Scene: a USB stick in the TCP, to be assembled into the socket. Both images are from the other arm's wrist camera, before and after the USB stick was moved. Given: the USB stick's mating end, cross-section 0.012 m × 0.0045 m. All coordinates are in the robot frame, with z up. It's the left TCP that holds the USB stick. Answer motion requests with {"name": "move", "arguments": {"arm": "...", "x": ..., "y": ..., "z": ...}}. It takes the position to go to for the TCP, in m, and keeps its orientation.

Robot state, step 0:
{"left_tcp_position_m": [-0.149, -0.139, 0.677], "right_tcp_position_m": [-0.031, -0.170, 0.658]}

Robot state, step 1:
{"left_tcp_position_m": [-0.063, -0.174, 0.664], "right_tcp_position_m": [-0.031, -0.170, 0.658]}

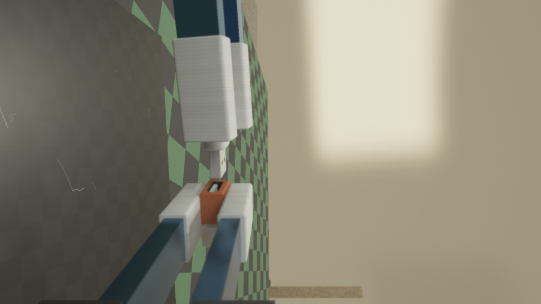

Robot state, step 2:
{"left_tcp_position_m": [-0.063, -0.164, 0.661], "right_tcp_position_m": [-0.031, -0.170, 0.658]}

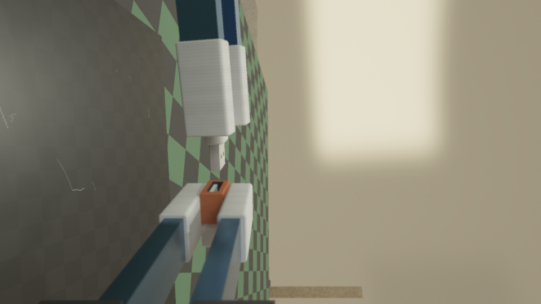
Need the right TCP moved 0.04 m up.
{"name": "move", "arguments": {"arm": "right", "x": -0.031, "y": -0.170, "z": 0.698}}

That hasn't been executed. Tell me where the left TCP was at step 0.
[-0.149, -0.139, 0.677]
